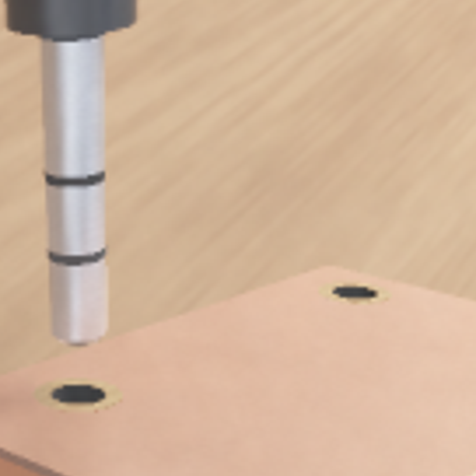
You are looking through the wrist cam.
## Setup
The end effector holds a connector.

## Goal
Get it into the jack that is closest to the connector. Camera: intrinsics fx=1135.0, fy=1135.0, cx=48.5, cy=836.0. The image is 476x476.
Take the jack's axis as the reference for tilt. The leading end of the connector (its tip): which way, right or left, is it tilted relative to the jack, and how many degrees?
Right, 3°
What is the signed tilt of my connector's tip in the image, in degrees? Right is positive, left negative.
3°
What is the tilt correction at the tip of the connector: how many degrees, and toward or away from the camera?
3° toward the camera
